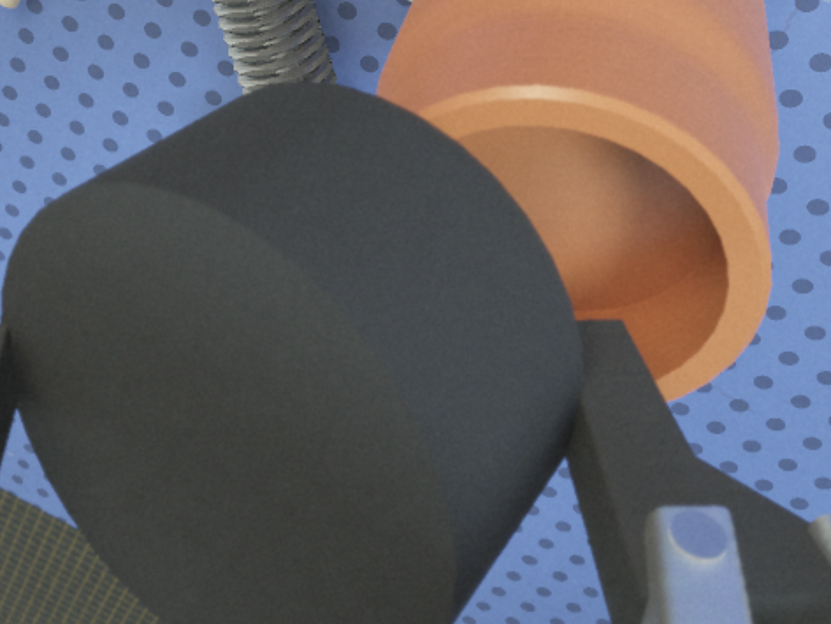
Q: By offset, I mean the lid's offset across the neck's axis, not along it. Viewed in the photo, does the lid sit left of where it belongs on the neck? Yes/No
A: Yes
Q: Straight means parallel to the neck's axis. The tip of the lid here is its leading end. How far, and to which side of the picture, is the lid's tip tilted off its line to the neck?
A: 19° to the right
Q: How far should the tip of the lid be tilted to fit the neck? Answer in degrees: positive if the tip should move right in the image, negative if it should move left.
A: -19°
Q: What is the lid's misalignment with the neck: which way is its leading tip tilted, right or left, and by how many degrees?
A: Right, 19 degrees
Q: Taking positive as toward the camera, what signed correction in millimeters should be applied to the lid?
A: +3.7 mm
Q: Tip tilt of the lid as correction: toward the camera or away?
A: As correction, the tip should be tilted 5° toward the camera.
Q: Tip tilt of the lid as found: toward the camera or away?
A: As found, the tip is tilted 5° away from the camera.
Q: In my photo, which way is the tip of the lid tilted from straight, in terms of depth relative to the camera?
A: Away from the camera
